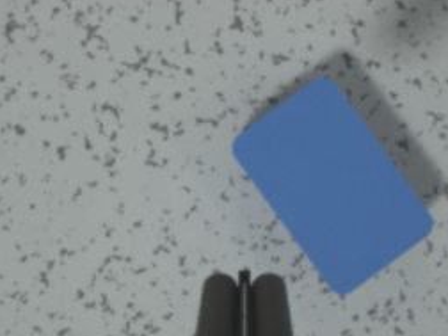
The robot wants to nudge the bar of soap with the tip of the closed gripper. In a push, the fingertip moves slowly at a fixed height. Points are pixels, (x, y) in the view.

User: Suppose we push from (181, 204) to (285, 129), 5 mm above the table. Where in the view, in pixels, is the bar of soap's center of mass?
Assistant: (328, 183)

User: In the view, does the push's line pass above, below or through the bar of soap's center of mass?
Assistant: Above it

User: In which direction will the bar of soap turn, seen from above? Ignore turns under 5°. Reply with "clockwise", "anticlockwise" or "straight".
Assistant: clockwise
